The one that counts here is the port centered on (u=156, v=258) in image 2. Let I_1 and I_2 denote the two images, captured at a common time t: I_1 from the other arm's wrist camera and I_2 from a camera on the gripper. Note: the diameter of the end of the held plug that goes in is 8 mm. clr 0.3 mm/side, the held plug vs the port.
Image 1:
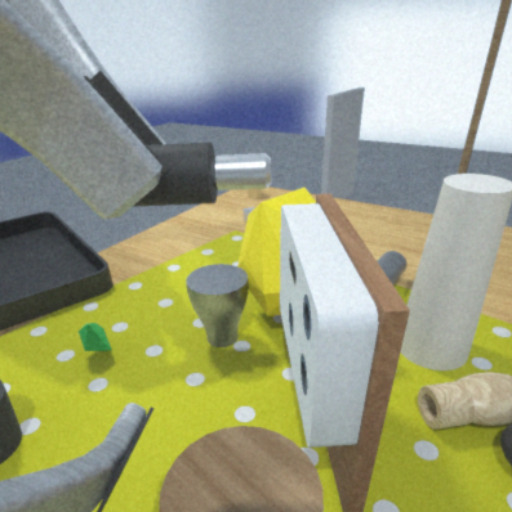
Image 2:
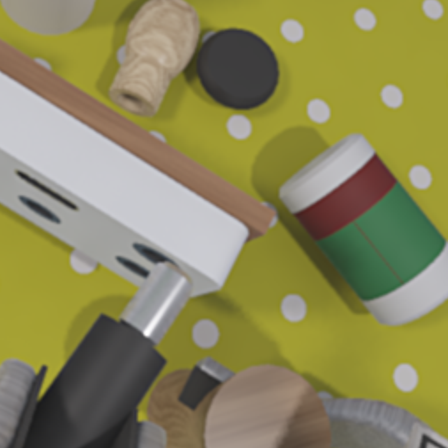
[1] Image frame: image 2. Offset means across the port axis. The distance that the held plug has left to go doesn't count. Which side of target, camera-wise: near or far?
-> Near.
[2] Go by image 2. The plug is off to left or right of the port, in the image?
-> Right
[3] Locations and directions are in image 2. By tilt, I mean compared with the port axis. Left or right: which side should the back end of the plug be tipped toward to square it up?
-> Right
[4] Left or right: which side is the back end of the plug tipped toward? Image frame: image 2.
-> Left
